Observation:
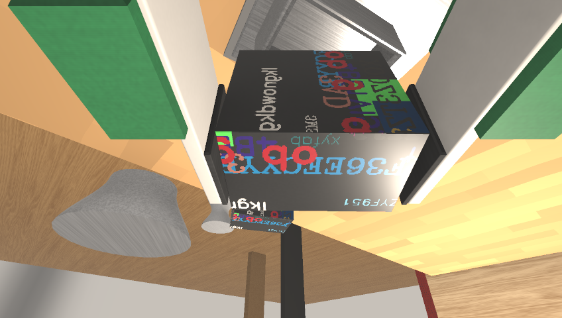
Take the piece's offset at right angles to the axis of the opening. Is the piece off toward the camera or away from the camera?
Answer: toward the camera
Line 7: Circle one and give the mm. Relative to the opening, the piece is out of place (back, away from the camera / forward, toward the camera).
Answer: Forward, toward the camera, 4.1 mm
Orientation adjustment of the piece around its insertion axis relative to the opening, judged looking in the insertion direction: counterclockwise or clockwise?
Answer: clockwise
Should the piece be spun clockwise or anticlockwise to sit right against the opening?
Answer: clockwise
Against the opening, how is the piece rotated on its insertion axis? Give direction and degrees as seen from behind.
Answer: Anticlockwise 29°
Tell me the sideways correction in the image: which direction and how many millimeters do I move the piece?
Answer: Right, 10.1 mm
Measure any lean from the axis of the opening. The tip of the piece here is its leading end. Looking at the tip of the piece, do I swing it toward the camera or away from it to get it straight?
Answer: Toward
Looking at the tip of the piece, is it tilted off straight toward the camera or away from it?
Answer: Away
